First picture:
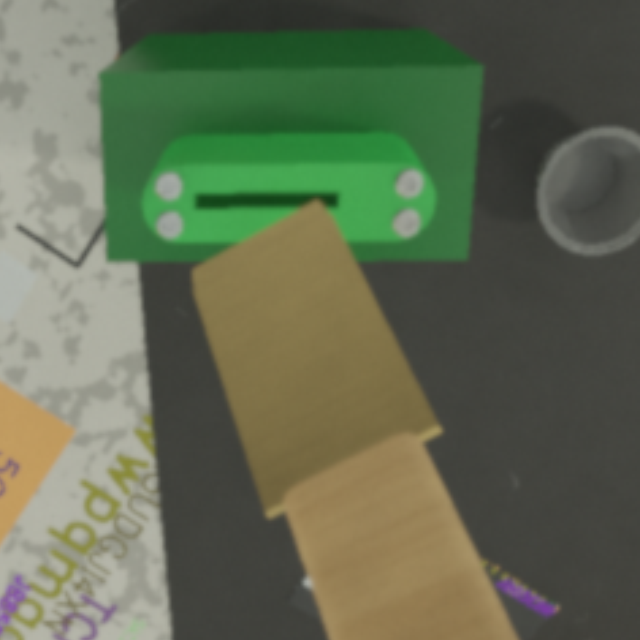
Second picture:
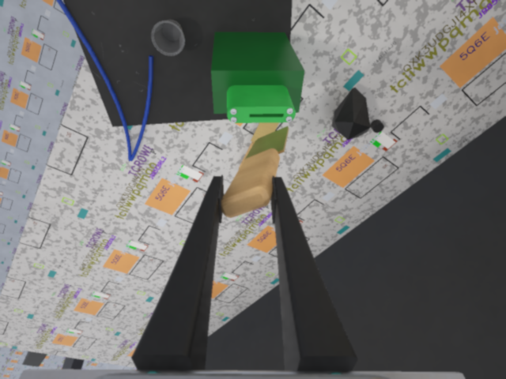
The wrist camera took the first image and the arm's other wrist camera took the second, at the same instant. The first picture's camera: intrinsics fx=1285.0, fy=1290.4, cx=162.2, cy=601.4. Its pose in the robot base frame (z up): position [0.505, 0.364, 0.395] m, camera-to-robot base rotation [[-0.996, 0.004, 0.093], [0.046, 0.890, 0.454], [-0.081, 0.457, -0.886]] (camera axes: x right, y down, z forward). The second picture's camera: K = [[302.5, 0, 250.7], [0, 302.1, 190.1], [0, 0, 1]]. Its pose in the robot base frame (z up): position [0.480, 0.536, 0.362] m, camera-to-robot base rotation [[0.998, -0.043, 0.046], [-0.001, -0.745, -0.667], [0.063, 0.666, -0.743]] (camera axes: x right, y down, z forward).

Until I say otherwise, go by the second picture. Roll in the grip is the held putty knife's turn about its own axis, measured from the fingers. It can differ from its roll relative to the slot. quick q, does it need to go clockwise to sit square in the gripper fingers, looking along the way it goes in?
yes
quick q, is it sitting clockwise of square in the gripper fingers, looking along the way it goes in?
no
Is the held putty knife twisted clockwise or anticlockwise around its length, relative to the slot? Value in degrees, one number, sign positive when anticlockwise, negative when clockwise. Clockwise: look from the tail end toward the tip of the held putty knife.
27
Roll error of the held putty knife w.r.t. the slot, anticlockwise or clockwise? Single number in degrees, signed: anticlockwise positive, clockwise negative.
27
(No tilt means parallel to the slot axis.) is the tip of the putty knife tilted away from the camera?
yes
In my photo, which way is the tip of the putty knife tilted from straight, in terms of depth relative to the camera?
Away from the camera
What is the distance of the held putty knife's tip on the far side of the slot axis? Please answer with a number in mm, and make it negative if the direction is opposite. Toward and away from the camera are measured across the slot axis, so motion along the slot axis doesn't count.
-0.6
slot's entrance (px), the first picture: (266, 200)
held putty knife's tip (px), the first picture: (254, 236)
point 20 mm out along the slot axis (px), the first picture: (265, 219)
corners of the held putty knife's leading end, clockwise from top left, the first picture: (194, 268), (315, 200), (316, 203), (195, 271)
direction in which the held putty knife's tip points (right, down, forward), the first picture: [-0.15, -0.69, 0.70]
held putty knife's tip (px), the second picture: (272, 132)
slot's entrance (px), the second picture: (266, 115)
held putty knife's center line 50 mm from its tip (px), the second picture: (265, 150)
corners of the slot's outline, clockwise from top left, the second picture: (249, 114), (283, 113), (283, 117), (249, 117)
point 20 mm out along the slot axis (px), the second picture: (269, 127)
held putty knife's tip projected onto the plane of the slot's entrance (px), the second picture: (268, 114)
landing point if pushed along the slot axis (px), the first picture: (257, 205)
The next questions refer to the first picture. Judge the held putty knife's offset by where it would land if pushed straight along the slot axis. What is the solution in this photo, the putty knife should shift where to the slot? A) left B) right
B
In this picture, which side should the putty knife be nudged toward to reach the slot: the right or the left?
It should be nudged toward the right.
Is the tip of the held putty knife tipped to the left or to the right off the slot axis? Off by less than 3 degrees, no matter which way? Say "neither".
left
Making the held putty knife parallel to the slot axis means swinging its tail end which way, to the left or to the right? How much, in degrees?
left, 13 degrees
